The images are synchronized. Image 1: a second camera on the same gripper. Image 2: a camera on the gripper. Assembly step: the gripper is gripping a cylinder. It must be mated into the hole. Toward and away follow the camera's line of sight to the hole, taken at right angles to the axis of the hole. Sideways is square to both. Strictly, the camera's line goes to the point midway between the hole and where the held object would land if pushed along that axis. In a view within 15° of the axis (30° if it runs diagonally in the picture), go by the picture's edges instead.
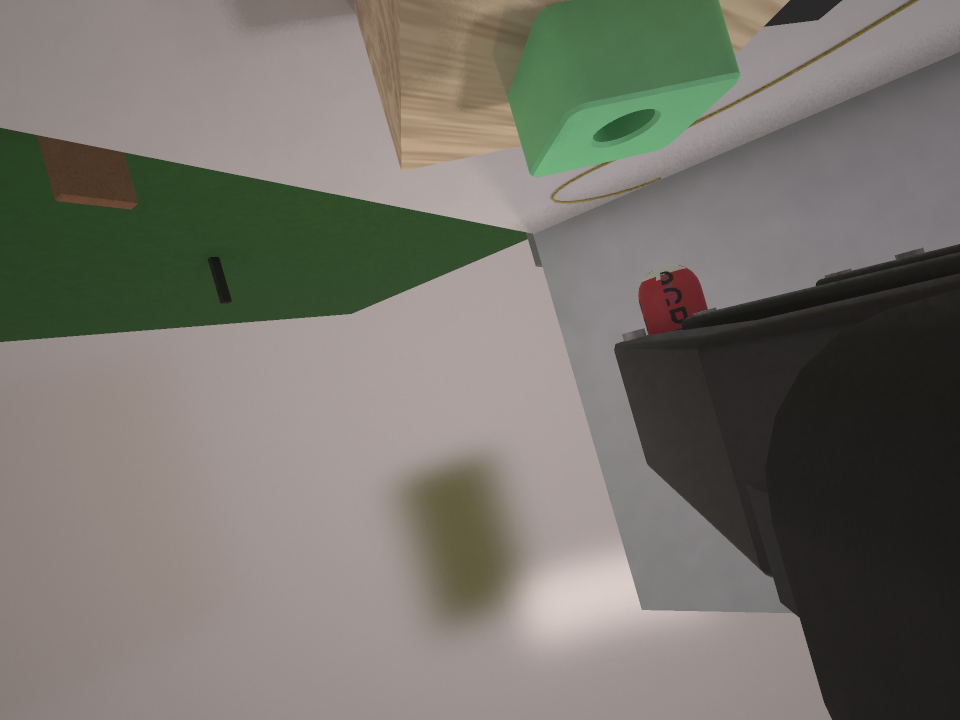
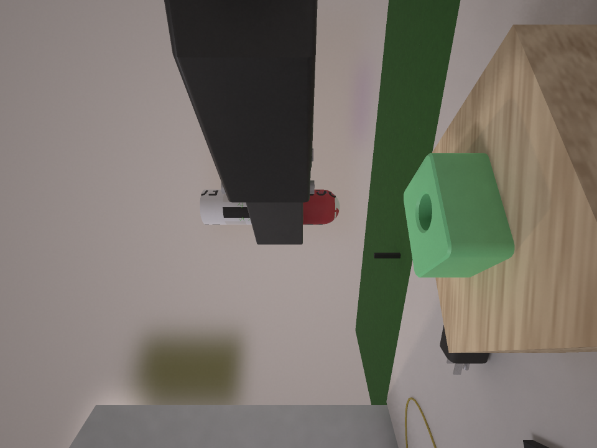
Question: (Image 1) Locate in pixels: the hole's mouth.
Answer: [624, 129]

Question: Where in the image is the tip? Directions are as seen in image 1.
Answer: [661, 266]

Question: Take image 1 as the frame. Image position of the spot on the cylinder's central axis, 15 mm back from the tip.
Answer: [675, 313]

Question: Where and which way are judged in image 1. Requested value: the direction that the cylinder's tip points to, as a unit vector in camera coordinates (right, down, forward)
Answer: [-0.28, -0.96, 0.00]

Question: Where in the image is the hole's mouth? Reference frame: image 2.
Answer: [423, 212]

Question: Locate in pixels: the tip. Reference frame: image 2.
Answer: [339, 207]

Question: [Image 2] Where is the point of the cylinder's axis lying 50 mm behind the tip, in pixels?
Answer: [242, 207]

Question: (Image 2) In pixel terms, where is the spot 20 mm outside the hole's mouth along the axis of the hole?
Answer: [384, 212]

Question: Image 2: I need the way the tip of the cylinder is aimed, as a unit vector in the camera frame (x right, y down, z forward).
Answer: [1.00, 0.00, 0.00]

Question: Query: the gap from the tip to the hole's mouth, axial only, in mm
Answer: 43.7 mm

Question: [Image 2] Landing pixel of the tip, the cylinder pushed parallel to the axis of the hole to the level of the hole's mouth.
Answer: [423, 207]

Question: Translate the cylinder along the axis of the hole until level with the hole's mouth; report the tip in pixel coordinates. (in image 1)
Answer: [621, 127]

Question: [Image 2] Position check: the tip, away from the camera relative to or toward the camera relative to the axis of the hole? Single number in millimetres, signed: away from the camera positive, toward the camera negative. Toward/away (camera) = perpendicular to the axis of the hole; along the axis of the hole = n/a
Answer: -0.7

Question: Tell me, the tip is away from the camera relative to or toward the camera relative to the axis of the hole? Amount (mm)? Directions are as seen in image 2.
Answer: toward, 0.7 mm

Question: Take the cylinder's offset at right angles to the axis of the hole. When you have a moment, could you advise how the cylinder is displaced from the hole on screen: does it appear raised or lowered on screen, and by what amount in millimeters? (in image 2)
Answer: Raised, 2.6 mm

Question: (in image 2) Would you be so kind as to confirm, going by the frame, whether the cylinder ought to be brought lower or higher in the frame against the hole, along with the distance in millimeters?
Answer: Lower, 2.6 mm
